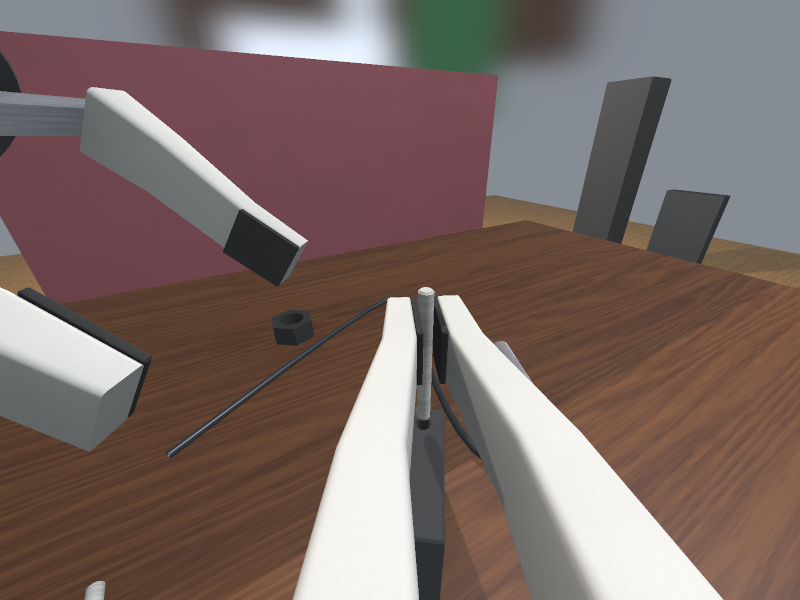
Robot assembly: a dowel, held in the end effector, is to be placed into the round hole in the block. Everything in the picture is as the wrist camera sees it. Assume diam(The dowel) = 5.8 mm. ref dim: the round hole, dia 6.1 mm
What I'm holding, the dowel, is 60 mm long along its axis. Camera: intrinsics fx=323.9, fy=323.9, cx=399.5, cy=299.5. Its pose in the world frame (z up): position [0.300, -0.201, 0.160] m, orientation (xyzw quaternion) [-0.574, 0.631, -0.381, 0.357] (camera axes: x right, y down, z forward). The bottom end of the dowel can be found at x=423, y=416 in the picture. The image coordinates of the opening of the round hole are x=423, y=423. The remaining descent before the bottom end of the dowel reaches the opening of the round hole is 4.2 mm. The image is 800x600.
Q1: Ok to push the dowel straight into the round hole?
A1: Yes. It's lined up and straight, so slide it straight in.
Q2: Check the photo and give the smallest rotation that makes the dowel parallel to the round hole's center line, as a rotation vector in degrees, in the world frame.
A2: [0, 0, 0]
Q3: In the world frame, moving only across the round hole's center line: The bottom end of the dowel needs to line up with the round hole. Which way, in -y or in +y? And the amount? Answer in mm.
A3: 0 mm
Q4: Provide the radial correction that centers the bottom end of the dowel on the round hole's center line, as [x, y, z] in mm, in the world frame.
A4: [0.0, 0.0, 0.0]
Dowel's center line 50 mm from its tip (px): x=425, y=315
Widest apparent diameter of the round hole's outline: 14 px
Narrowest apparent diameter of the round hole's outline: 11 px
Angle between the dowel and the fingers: 90 deg
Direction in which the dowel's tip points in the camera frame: [0.02, 0.89, 0.45]
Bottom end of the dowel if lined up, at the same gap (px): x=423, y=416
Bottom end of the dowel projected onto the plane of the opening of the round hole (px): x=423, y=423
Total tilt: 0 deg
